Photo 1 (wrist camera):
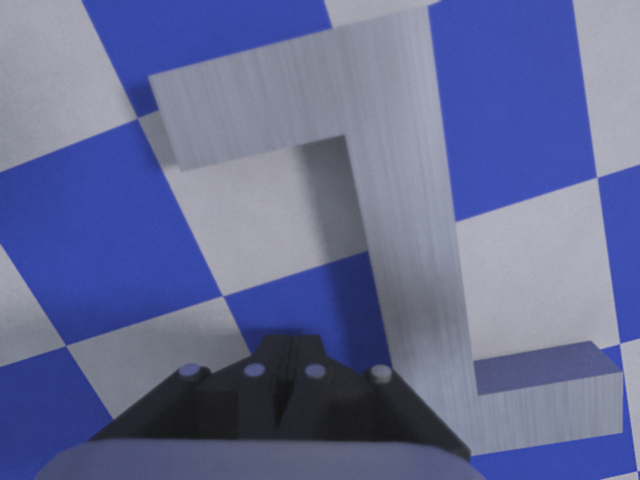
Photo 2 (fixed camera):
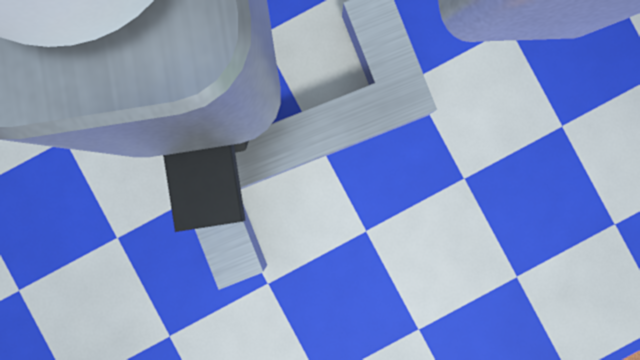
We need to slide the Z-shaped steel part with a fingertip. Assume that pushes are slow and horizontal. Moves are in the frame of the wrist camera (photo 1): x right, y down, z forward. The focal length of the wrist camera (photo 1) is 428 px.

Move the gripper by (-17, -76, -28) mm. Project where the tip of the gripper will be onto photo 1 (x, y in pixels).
(209, 62)

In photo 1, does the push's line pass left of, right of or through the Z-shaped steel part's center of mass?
Left of it

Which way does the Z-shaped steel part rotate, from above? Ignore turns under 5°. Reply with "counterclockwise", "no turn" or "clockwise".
clockwise
